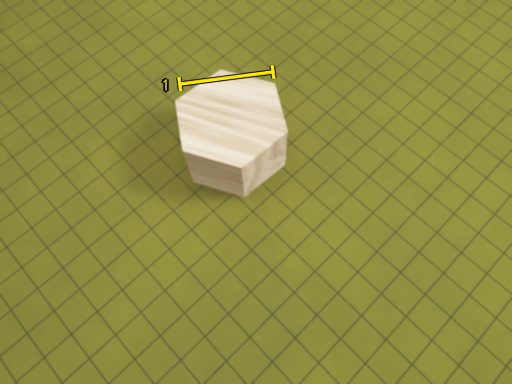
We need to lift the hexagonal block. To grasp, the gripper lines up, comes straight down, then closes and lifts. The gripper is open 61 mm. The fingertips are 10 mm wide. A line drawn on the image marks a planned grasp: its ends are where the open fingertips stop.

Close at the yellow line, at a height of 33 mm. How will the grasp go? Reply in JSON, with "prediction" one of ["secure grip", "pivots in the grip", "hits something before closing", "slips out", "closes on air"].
{"prediction": "slips out"}
